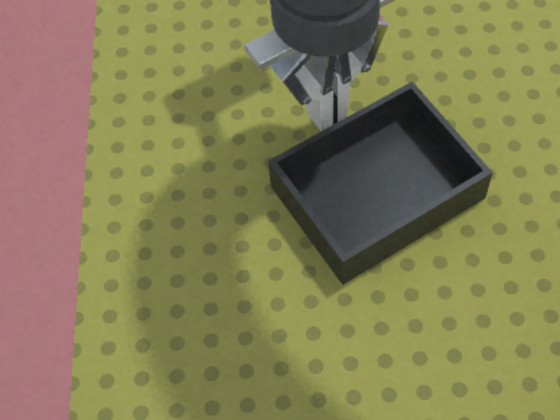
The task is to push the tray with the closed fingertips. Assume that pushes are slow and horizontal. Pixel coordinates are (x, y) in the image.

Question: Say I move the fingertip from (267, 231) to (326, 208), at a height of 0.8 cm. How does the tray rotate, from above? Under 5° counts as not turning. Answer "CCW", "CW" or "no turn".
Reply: no turn
